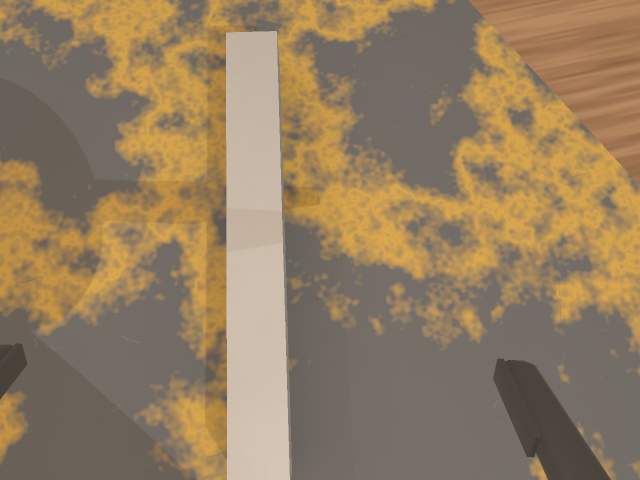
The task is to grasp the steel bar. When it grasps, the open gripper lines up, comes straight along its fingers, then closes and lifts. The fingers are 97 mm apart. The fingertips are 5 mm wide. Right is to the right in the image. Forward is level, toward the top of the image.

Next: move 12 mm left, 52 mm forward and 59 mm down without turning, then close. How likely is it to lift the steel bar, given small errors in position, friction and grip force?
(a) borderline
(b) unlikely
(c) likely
a

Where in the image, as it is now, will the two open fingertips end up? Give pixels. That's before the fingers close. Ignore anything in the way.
[101, 201] and [388, 211]
